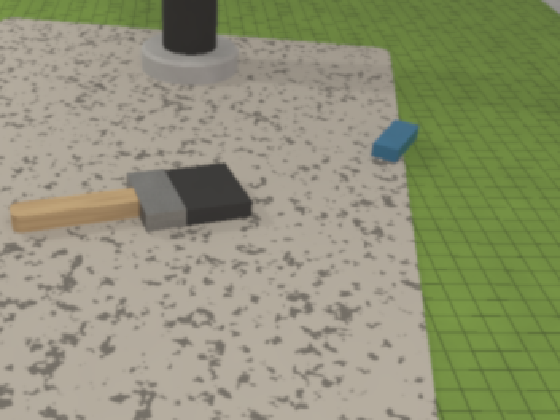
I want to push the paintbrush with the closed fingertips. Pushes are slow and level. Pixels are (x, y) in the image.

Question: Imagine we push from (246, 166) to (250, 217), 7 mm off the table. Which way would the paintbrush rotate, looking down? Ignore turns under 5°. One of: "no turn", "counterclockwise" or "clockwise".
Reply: clockwise
